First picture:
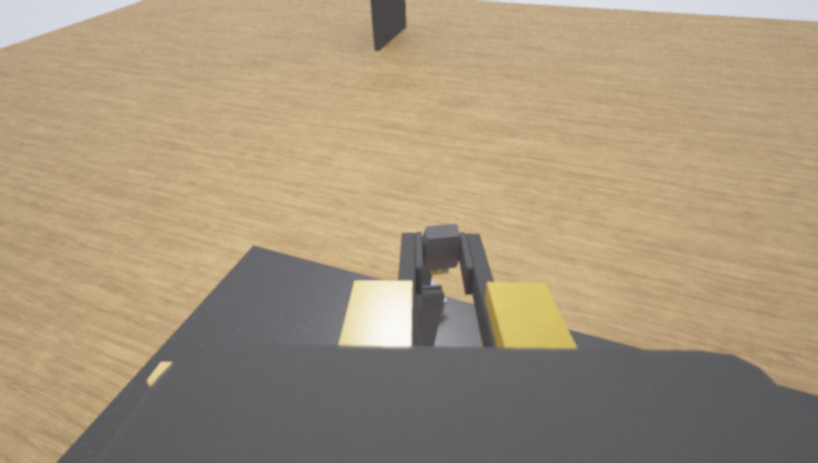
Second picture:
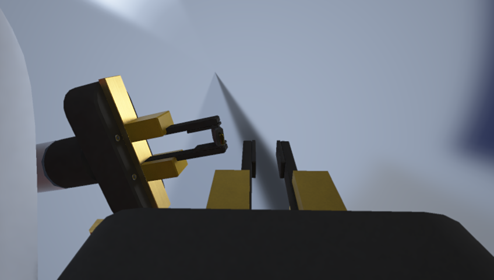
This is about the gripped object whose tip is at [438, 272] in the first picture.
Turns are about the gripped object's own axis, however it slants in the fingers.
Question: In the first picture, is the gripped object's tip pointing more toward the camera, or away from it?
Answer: away
